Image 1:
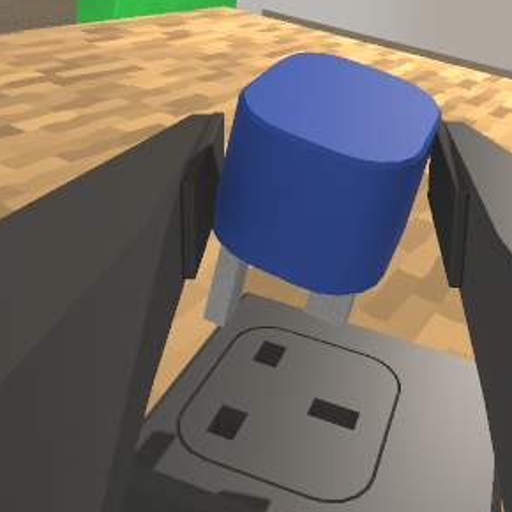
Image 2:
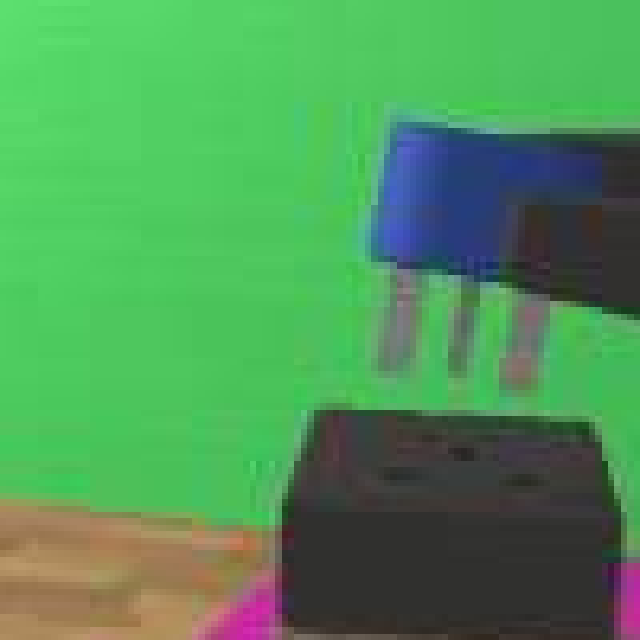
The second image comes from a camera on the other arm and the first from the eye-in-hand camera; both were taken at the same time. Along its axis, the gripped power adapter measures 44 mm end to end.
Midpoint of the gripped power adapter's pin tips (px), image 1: (289, 300)
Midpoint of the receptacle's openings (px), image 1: (296, 401)
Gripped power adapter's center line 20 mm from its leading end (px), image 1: (314, 213)
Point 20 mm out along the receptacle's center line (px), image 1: (312, 305)
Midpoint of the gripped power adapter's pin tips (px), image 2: (454, 377)
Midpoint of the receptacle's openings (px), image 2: (465, 464)
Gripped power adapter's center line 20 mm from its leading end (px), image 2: (475, 268)
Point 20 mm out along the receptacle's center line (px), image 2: (471, 360)
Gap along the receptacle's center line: 18 mm
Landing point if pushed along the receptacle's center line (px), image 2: (449, 471)
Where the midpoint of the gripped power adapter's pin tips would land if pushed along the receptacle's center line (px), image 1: (276, 383)

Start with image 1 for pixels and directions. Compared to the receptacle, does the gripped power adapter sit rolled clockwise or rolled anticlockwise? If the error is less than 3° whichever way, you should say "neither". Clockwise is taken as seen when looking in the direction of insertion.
neither

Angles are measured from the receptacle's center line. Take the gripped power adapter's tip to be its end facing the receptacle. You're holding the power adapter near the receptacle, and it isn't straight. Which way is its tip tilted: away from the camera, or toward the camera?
away

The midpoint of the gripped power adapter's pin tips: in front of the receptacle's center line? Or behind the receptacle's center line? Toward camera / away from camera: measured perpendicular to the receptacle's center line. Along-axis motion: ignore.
Behind

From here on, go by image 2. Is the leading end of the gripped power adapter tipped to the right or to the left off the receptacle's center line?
Left

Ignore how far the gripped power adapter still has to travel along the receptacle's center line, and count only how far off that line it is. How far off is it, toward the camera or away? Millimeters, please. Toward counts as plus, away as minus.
+5 mm

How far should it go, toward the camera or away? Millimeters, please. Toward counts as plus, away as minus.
-5 mm
